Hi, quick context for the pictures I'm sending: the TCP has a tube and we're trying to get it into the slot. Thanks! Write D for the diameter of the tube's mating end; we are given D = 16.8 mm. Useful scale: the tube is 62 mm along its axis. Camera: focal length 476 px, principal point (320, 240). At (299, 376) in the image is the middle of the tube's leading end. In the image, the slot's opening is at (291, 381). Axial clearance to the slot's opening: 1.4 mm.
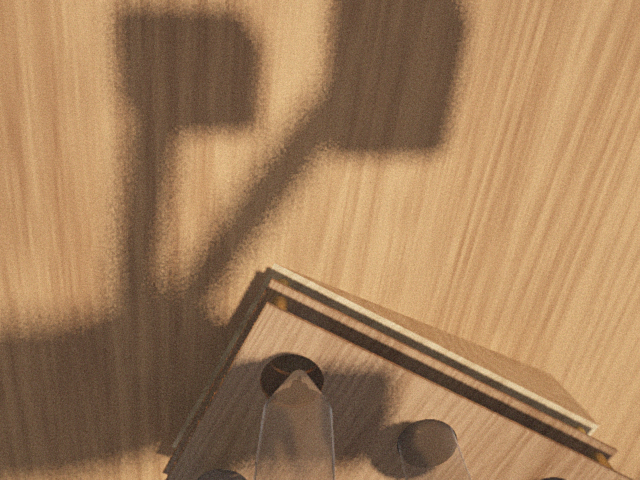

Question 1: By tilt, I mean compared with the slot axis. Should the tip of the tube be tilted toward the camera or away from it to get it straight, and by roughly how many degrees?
Away from the camera, 2°
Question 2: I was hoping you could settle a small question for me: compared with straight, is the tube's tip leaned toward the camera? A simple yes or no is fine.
Yes
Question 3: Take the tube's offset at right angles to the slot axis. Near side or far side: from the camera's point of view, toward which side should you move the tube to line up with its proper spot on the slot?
Far side
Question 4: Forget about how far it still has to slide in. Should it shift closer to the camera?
No
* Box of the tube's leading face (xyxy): [291, 369, 306, 382]
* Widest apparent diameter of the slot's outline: 64 px
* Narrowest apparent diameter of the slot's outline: 54 px
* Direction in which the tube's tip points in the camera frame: [-0.01, -0.36, 0.93]
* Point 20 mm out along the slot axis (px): (288, 433)
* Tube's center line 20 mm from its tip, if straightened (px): (296, 427)
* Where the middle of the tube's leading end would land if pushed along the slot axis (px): (299, 373)
